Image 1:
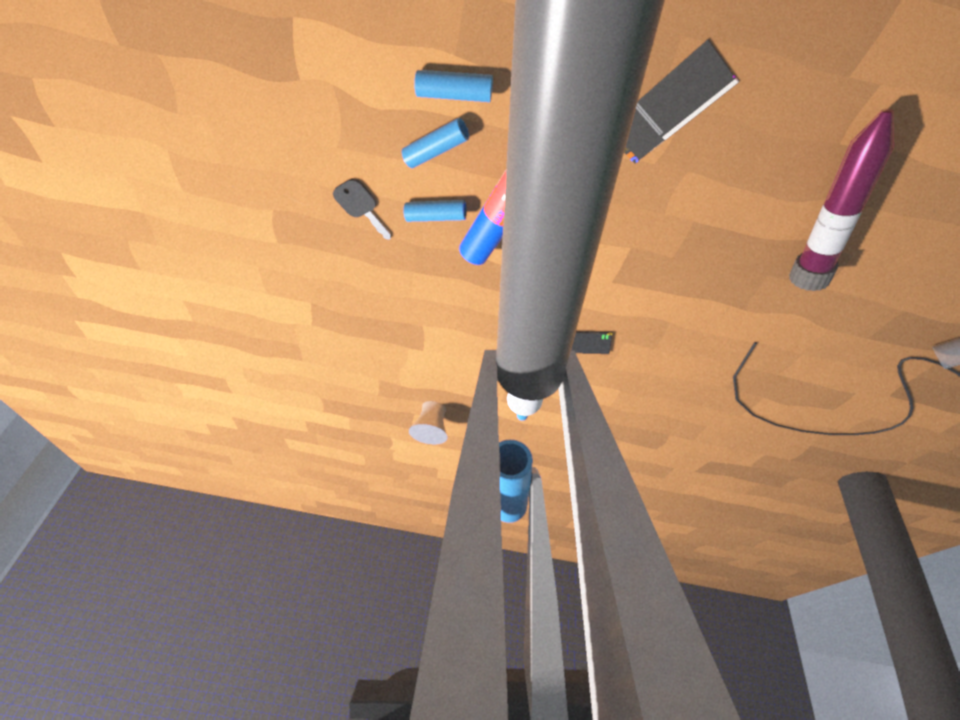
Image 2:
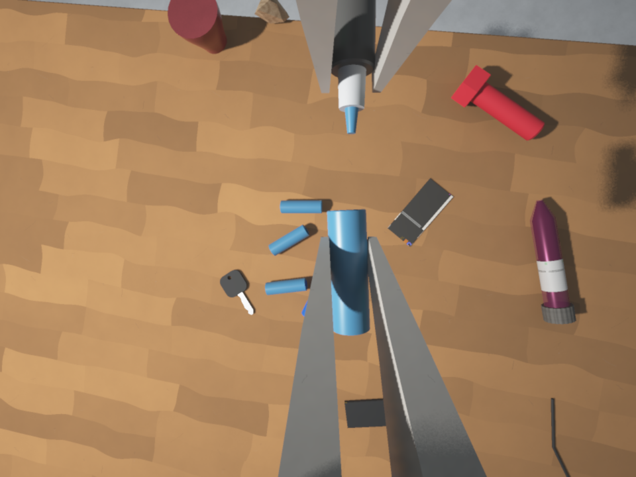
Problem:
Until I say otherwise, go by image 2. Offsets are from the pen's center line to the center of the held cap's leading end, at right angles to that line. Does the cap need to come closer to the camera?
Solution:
No.

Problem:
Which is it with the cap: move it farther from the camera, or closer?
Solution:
Move it farther from the camera, 1.0 mm.

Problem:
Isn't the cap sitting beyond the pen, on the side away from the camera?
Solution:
No

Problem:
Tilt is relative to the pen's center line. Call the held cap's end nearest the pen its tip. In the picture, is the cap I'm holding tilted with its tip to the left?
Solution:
Yes

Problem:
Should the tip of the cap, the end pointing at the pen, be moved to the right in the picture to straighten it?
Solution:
Yes

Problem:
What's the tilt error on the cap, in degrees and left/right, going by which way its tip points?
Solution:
3° left

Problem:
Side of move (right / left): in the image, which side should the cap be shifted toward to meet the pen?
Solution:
Right

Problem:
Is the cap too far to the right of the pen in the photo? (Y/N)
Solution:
N

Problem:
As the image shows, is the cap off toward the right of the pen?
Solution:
No
